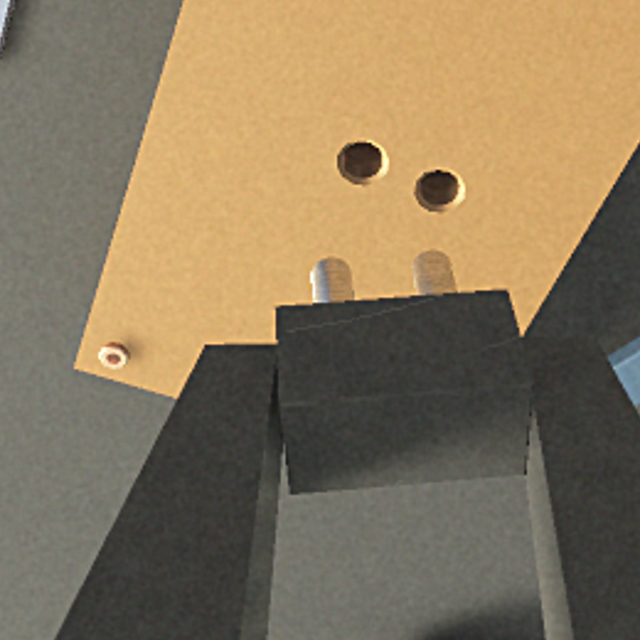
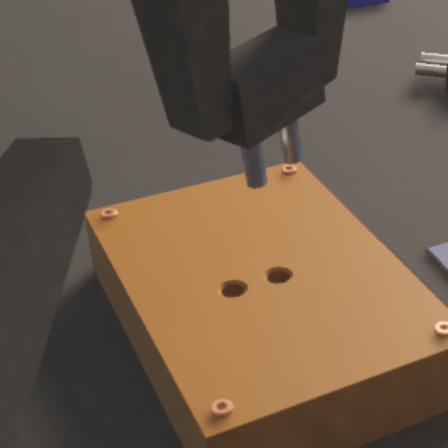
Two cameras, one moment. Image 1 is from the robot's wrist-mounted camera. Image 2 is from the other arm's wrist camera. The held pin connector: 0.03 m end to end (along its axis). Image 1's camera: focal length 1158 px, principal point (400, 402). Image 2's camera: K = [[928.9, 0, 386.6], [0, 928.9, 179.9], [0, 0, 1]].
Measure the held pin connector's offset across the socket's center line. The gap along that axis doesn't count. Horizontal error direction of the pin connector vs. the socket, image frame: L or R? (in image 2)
R
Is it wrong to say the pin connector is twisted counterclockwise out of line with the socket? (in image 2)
No
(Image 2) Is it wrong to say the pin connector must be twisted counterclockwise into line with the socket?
Yes
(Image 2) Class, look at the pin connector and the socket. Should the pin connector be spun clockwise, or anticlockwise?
clockwise
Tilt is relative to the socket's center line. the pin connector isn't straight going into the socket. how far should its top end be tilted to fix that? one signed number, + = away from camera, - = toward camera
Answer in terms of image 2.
+2.2°
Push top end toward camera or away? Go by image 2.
away
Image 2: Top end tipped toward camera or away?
toward
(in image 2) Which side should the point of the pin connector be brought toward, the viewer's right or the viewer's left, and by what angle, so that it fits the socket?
The viewer's left, 5.1°
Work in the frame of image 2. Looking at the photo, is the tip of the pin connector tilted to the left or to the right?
To the right.
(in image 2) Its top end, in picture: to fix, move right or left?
right
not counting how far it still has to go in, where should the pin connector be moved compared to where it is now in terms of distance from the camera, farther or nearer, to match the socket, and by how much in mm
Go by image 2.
farther, 2 mm
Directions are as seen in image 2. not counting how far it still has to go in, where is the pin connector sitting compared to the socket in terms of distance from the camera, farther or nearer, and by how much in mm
nearer, 2 mm
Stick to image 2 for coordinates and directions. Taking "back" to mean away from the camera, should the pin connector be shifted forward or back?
back
